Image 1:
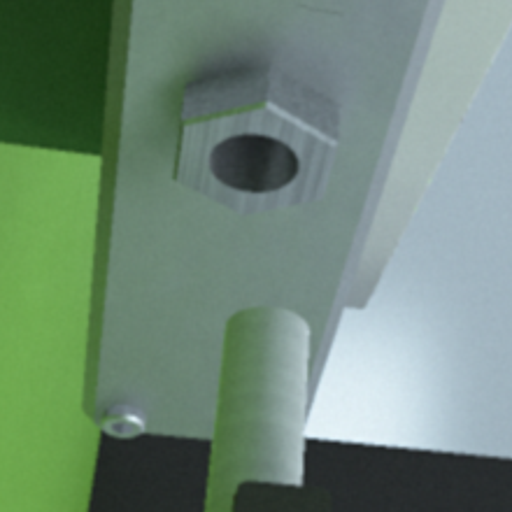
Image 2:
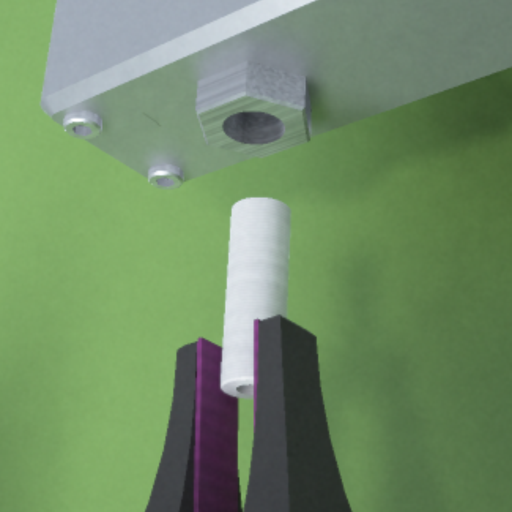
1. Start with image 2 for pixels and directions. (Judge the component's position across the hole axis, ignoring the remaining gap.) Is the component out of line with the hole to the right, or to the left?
right
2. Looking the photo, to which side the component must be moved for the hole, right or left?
Left
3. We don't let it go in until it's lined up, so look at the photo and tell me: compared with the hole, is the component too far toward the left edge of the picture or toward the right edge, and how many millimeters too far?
Toward the right edge, 1.5 mm
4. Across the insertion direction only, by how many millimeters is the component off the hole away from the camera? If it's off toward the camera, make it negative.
-4.8 mm
